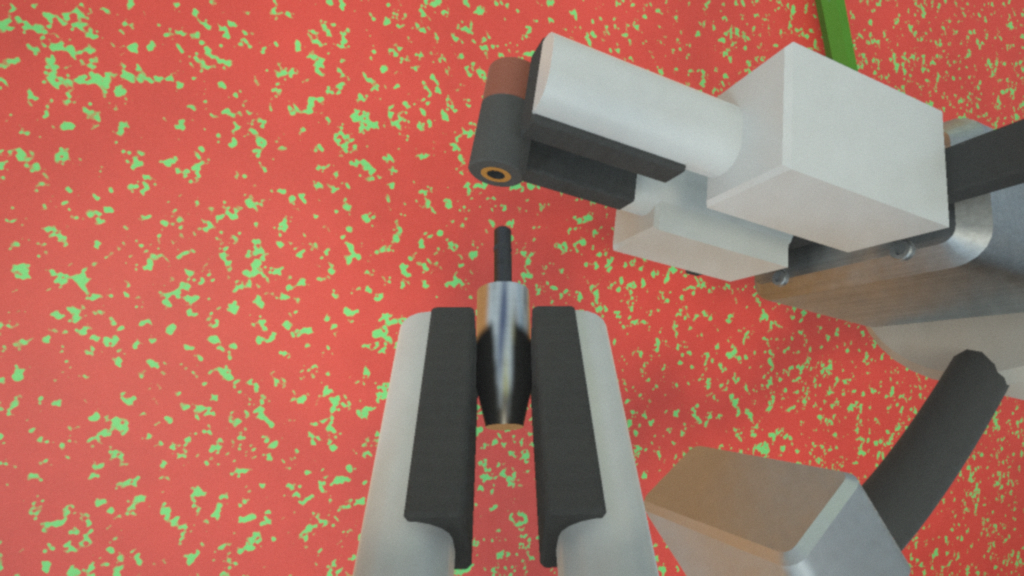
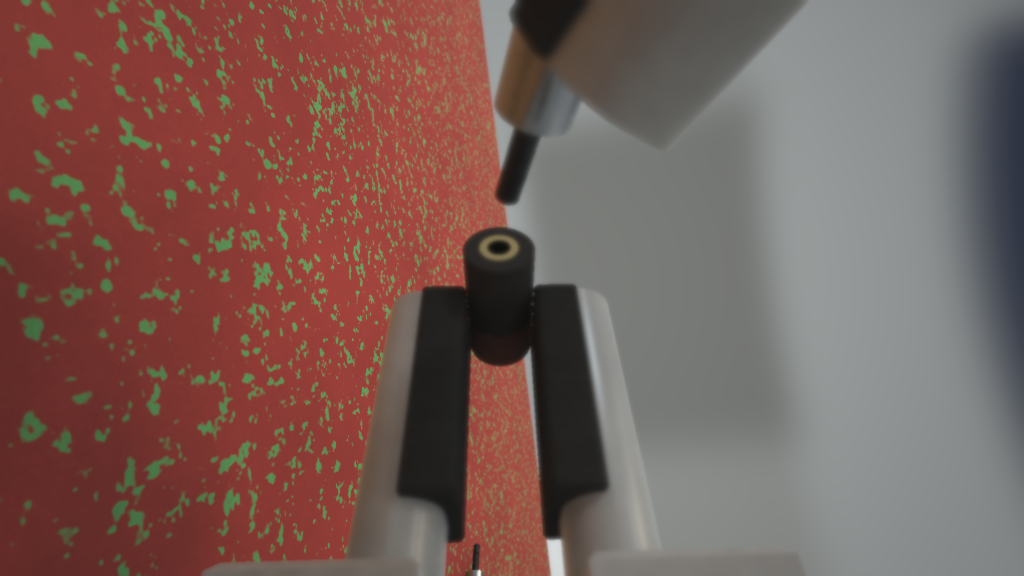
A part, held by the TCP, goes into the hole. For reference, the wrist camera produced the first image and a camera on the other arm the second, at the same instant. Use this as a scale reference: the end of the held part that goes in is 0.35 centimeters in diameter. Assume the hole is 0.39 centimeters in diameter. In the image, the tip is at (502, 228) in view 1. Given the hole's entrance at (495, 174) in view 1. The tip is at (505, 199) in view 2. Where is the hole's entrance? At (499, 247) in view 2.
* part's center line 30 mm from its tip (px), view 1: (504, 375)
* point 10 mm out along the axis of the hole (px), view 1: (487, 219)
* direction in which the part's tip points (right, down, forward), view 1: [-0.02, -0.91, 0.42]
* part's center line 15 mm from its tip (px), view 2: (536, 104)
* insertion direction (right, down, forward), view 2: [0.00, 0.72, 0.70]
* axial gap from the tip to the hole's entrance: 11 mm
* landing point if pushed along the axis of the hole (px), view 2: (506, 260)
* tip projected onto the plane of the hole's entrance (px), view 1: (512, 177)
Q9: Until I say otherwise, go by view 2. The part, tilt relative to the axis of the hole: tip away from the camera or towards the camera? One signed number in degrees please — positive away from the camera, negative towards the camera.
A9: 6
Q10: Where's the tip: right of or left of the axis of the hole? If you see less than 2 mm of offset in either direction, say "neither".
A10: neither
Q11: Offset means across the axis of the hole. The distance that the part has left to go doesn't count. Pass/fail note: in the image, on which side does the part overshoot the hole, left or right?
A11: Right
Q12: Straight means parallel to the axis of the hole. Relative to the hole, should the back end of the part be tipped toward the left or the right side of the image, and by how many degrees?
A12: Toward the left side, 14 degrees
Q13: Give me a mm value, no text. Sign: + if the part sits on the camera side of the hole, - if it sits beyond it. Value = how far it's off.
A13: 3
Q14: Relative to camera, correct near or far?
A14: Far
